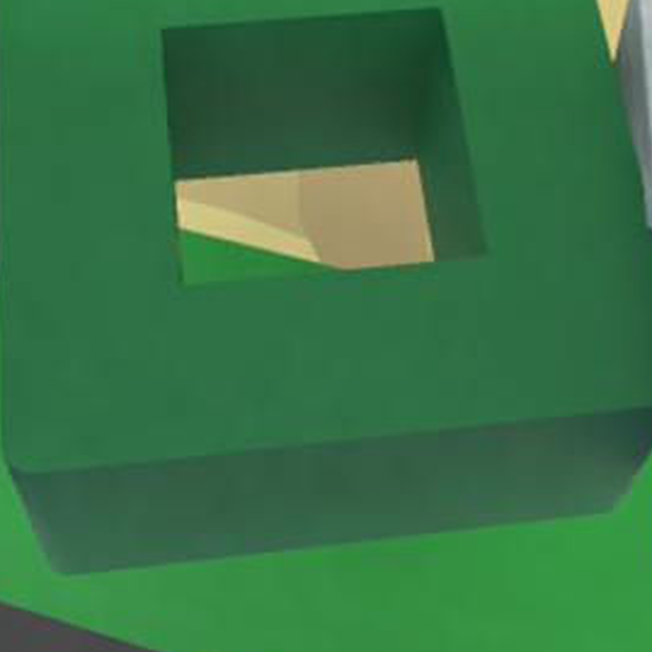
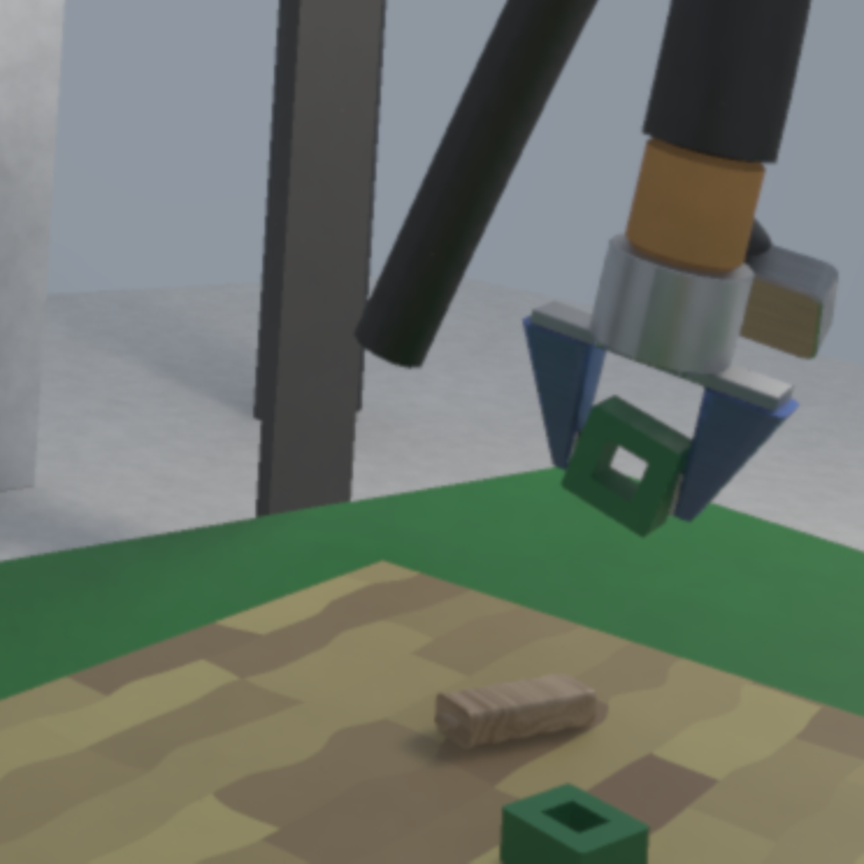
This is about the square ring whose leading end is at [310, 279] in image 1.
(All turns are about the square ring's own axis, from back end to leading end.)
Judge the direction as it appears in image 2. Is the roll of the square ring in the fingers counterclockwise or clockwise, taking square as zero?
clockwise

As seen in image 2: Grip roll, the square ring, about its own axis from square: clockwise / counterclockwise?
clockwise

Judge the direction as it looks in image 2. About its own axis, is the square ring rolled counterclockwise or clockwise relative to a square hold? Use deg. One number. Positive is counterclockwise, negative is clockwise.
-9
